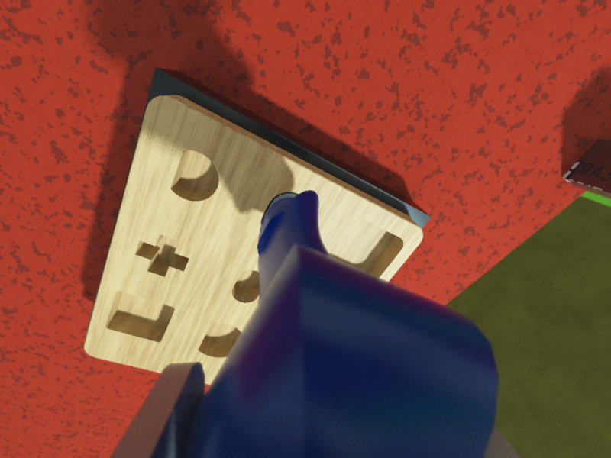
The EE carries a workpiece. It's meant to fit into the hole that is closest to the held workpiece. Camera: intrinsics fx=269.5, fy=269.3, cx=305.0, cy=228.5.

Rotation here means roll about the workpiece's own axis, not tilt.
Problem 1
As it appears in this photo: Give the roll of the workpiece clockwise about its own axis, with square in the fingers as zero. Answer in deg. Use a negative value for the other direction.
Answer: 30

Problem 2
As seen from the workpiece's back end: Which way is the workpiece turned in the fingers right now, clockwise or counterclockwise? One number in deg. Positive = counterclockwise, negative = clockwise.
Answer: -30

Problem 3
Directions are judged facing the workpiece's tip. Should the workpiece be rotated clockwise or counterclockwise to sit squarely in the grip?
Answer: Clockwise

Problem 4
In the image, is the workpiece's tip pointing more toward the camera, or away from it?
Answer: Away
